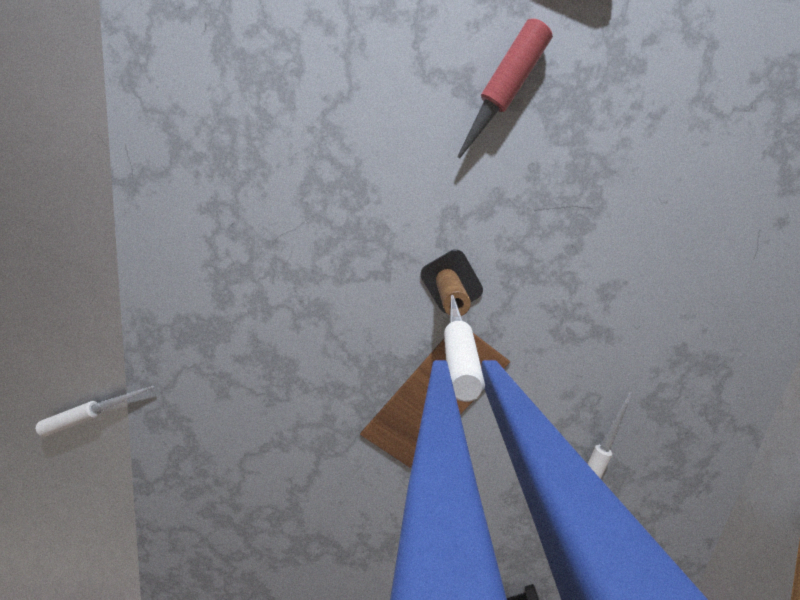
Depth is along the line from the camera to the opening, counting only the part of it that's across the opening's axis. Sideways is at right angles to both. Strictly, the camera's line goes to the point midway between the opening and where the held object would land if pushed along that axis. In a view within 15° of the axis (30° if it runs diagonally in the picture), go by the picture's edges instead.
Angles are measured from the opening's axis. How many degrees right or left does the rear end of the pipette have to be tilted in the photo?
4° right.

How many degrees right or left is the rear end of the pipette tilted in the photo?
4° left.

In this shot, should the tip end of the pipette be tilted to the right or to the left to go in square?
It should be tilted to the left.

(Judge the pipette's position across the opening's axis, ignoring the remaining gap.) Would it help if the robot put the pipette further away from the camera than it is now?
Yes
